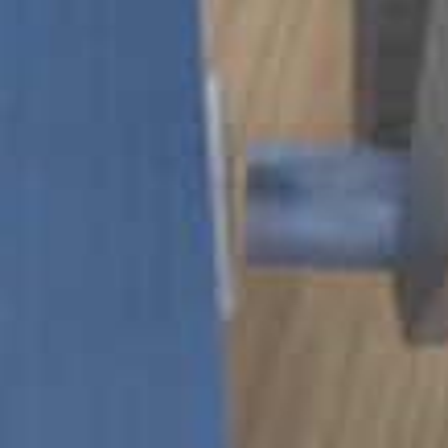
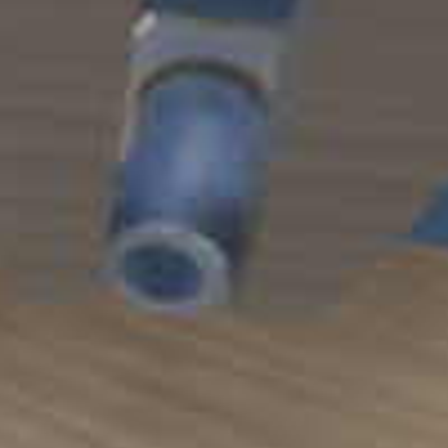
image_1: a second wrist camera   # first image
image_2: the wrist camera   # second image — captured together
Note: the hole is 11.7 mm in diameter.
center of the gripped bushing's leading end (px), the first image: (247, 204)
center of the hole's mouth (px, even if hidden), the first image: (229, 205)
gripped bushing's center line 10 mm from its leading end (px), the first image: (361, 209)
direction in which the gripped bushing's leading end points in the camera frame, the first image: [-1.00, -0.04, -0.04]
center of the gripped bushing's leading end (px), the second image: (201, 125)
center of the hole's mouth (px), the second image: (202, 112)
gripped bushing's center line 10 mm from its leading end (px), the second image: (179, 208)
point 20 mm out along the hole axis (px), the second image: (185, 292)
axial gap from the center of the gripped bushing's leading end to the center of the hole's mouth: 2 mm
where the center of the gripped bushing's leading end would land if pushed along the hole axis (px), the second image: (202, 111)
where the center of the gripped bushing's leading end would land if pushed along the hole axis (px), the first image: (229, 204)
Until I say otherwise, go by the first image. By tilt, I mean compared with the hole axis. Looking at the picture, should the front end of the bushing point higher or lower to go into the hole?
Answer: lower
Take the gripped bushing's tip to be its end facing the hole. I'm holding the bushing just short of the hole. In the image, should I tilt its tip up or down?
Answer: Down
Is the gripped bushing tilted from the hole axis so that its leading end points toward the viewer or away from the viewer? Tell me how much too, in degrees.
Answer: 5 deg away
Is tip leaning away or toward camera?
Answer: away
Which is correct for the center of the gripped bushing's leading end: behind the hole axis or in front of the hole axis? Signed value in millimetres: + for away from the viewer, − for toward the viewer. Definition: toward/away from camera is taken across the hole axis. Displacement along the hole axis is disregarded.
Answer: 0
